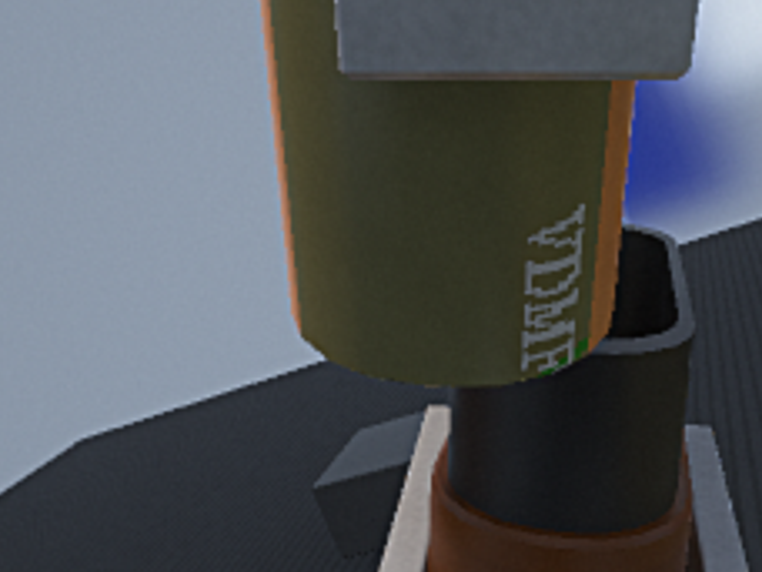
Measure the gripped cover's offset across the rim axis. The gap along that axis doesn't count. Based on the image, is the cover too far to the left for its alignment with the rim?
Yes
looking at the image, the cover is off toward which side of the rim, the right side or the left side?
the left side
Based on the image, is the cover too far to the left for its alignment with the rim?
Yes
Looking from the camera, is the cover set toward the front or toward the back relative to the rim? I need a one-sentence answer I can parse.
It is set toward the front.
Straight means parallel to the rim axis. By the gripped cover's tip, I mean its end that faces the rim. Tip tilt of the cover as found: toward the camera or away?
As found, the tip is tilted 14° away from the camera.
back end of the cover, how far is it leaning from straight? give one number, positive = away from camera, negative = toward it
-14°
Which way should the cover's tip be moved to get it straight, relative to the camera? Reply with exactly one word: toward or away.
toward
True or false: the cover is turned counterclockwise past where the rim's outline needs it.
True
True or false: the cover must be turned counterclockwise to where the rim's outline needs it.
False
